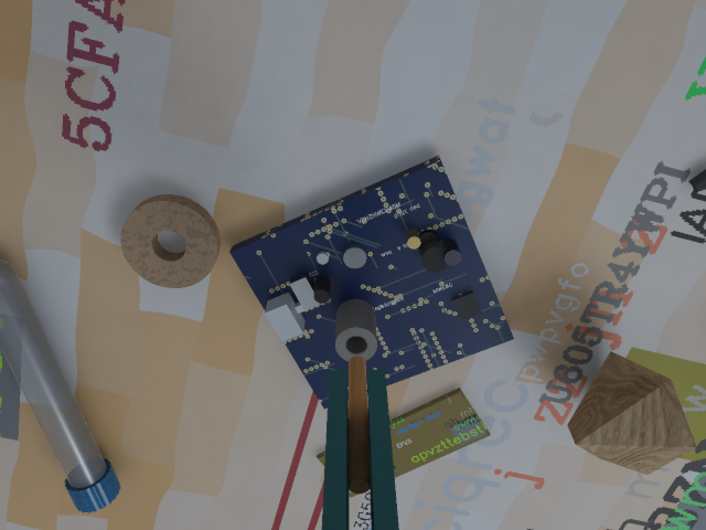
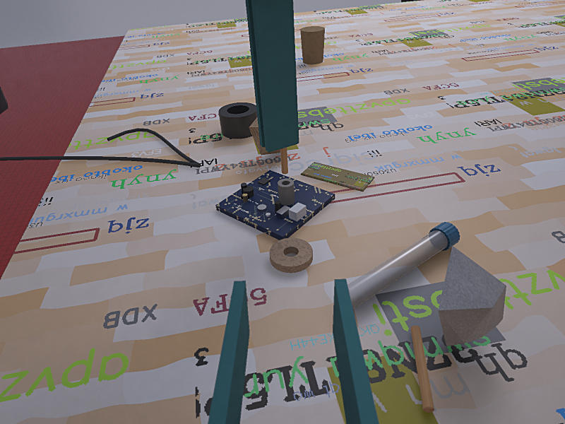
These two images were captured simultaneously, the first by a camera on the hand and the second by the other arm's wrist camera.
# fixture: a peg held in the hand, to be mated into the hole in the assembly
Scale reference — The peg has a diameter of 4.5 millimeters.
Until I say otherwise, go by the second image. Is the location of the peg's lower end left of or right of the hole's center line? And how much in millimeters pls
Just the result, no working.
0 mm

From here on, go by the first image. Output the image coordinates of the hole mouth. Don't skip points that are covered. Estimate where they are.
(356, 345)

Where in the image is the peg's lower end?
(357, 362)

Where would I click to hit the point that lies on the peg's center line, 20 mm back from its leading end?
(358, 413)

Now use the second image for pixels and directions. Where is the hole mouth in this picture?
(285, 182)

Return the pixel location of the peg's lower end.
(284, 172)

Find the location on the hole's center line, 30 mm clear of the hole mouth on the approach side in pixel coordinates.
(283, 143)

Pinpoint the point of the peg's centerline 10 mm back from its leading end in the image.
(284, 159)

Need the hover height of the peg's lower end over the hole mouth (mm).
8

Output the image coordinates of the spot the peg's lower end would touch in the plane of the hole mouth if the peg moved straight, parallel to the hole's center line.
(285, 182)

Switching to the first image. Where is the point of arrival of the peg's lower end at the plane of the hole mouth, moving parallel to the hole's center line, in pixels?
(356, 345)

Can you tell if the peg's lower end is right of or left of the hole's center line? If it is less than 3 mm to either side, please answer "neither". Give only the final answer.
neither

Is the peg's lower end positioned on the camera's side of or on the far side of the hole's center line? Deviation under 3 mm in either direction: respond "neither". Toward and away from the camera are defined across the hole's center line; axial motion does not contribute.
neither
